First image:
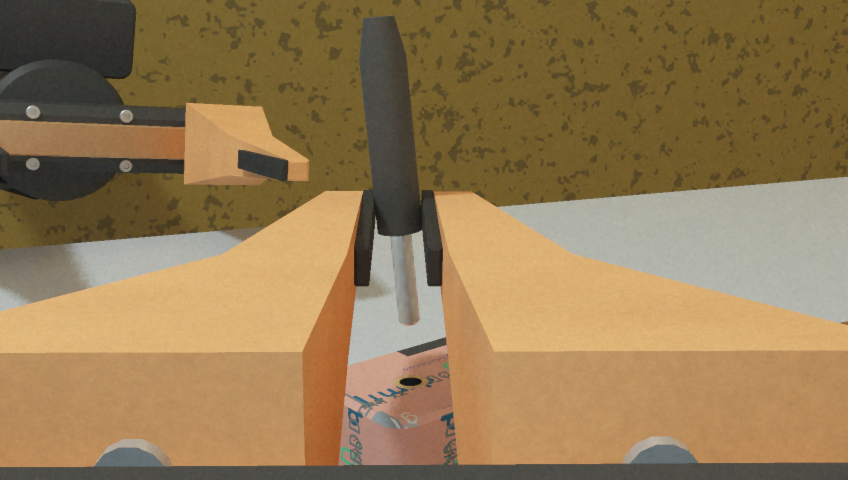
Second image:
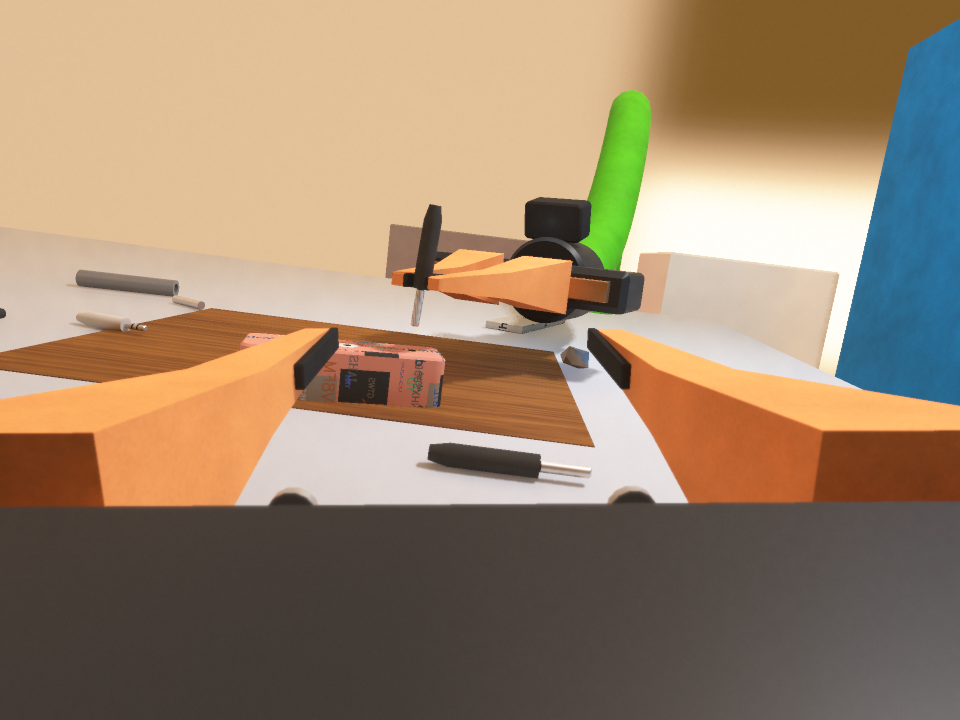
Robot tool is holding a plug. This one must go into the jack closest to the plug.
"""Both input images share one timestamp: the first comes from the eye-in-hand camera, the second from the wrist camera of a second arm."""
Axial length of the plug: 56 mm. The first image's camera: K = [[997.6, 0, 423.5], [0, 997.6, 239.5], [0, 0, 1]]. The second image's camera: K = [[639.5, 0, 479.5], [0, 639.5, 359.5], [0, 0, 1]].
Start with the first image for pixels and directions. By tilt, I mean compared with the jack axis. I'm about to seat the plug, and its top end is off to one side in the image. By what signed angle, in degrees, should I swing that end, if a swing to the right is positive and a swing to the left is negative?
4°
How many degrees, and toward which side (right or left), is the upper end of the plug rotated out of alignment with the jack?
4° to the left
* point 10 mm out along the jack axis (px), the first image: (409, 332)
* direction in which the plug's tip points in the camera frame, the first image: [0.09, 0.96, 0.25]
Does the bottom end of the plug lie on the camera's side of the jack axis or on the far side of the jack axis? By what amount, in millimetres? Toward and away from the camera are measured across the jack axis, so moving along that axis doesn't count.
0.0 mm
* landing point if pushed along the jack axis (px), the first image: (410, 381)
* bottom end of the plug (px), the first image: (409, 323)
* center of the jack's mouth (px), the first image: (410, 381)
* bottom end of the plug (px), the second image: (414, 326)
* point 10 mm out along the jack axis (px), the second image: (414, 329)
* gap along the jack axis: 11.8 mm
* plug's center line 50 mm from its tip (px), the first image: (382, 53)
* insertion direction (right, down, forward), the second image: [-0.12, 0.98, 0.18]
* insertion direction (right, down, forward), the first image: [0.02, 0.97, 0.25]
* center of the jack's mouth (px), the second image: (412, 350)
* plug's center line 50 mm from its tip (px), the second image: (433, 219)
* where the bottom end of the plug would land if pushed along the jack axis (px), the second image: (411, 350)
